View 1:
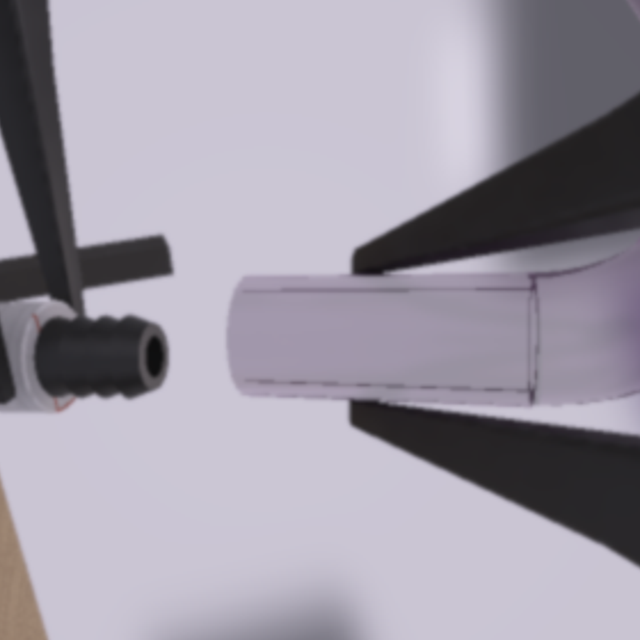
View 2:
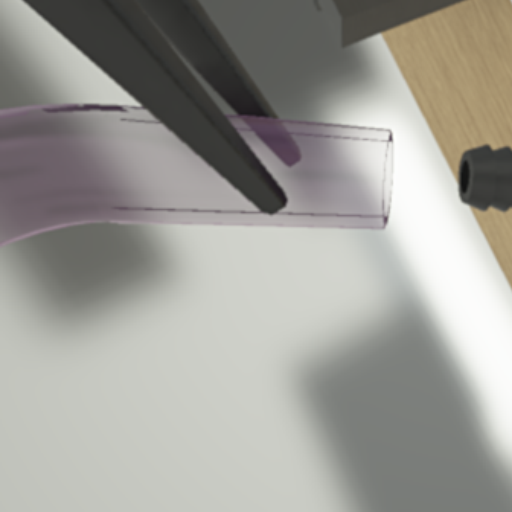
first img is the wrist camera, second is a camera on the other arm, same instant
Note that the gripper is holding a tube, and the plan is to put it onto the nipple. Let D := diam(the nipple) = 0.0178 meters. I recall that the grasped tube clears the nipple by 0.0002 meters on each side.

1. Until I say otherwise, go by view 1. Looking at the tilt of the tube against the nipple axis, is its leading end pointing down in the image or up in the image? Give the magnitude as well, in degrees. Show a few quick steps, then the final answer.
Leading end at [246, 335]
50 mm back along its center line: [515, 339]
If it were straight, that would be at [515, 332]
The difference has a component of 7.4 px down in the image
At about 5.67 px/mm, that's 7.4 / 5.67 = 1.3 mm
Its back end leans asin(1.3 / 50) = 1° that way, so its leading end points up in the image
So: up, 1 degree
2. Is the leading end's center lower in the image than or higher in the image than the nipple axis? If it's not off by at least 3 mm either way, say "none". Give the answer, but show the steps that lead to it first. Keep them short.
Leading end at [246, 335], nipple at [154, 356]
Gap along the axis ≈ 20.0 mm
Pushed straight on, it lands at [155, 337]
Its miss has a component of 19.6 px up in the image
Scale that way ≈ 4.86 px/mm
Offset = 19.6 / 4.86 = 4.0 mm
So: higher
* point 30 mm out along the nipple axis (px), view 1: [295, 356]
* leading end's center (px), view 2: [387, 179]
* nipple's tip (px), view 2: [464, 176]
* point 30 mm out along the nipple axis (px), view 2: [343, 170]
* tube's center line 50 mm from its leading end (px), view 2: [138, 164]
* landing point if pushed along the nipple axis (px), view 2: [468, 183]
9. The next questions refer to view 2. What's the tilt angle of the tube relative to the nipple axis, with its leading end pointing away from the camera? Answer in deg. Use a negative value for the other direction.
-1
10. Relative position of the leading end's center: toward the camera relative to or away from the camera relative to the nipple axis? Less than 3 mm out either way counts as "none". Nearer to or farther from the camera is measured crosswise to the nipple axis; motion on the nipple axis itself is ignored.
toward
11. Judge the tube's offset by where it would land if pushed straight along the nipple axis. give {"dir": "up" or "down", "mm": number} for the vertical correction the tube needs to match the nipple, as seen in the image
{"dir": "up", "mm": 1.5}
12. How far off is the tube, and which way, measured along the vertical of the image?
1.5 mm toward the bottom
